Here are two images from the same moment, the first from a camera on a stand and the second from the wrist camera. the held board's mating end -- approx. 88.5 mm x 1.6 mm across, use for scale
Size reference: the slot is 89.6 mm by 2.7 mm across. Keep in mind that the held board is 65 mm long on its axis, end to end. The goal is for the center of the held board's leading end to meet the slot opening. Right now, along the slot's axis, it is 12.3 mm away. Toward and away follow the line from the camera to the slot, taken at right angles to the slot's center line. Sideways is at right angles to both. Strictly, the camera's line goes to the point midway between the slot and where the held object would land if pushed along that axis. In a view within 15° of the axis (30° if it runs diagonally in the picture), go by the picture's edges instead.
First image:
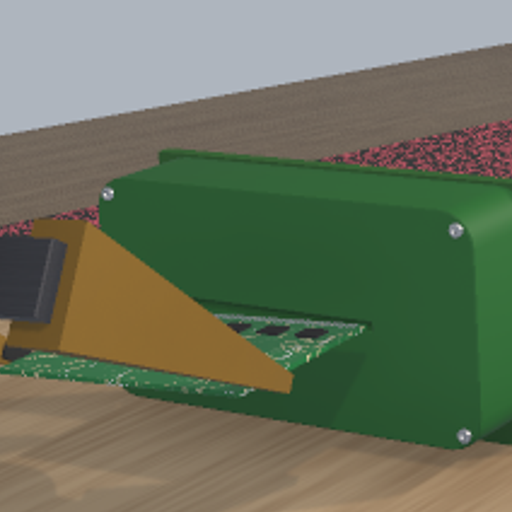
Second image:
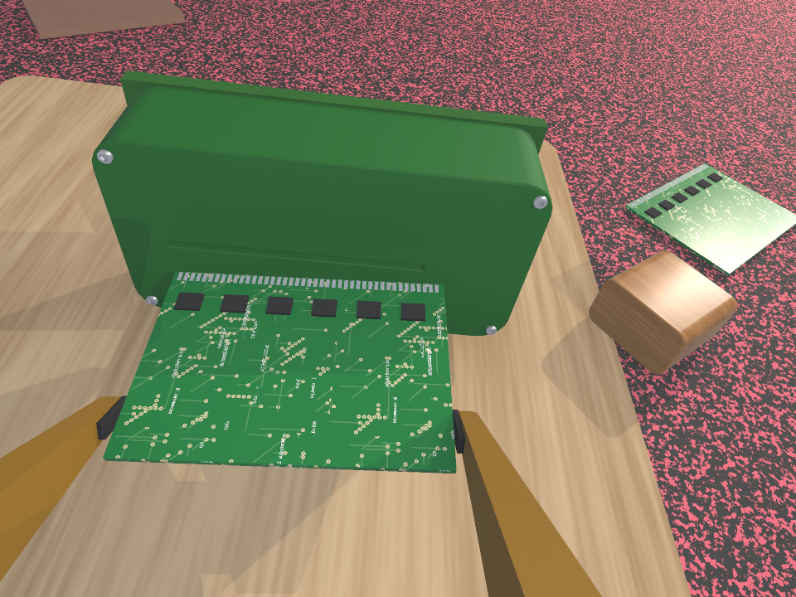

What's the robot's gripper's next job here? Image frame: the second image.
Twist the held board 3° clockwise, as seen from its rear end. Shift the held board 6.4 mm to the left and 2.7 mm away from the viewer. Then guide it straight in.
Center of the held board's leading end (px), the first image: (246,318)
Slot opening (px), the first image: (252,310)
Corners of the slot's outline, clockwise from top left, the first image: (144,292), (367,322), (368,331), (144,300)
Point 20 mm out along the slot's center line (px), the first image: (214,327)
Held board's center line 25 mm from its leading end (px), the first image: (197,341)
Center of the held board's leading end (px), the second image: (311,279)
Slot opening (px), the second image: (296,256)
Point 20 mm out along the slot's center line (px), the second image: (287,297)
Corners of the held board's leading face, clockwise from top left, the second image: (182,271), (437,283), (437,287), (183,274)
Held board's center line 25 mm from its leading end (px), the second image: (301,339)
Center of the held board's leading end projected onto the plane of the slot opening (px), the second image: (315,254)
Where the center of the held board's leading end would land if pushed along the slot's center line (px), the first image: (269,307)
